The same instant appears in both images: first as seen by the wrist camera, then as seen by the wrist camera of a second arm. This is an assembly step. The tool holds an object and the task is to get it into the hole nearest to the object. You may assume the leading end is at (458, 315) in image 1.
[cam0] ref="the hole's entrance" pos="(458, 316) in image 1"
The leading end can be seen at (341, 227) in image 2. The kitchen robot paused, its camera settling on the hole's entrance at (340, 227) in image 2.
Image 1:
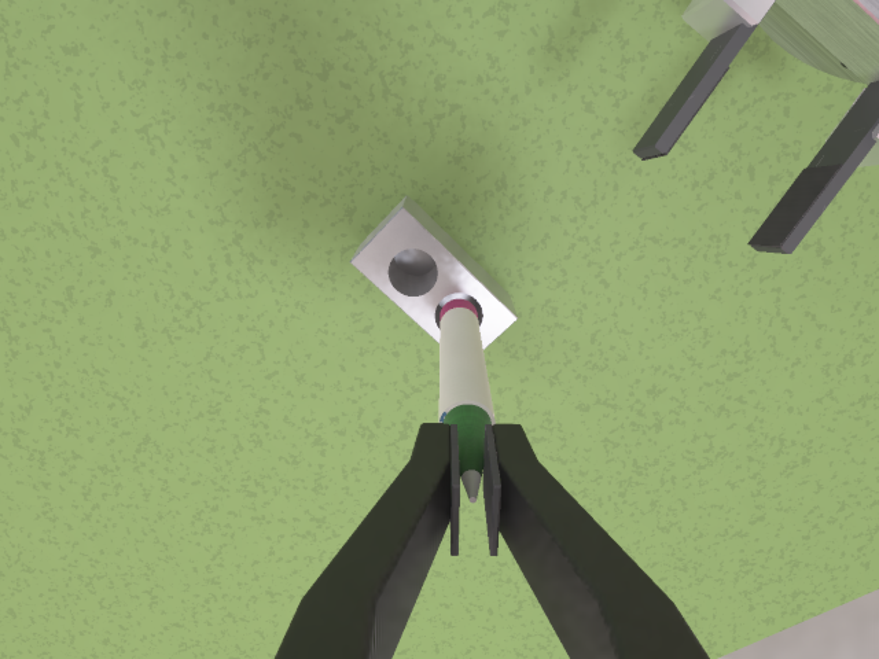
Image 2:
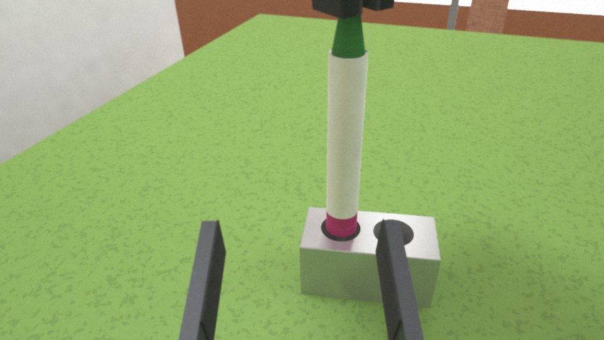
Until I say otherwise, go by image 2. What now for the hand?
It's lined up and straight, so guide it straight in.
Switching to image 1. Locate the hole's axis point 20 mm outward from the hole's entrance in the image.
(460, 331)
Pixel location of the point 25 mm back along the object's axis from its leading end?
(460, 334)
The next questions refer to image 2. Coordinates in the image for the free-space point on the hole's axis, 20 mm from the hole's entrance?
(341, 200)
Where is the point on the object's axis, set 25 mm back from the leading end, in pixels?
(342, 192)
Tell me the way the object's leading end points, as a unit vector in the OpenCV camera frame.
[0.02, 0.82, 0.56]
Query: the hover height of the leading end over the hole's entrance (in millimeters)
0
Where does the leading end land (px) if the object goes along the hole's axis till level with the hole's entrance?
(341, 227)
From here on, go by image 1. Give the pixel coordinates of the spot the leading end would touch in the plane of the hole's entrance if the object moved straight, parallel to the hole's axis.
(458, 315)
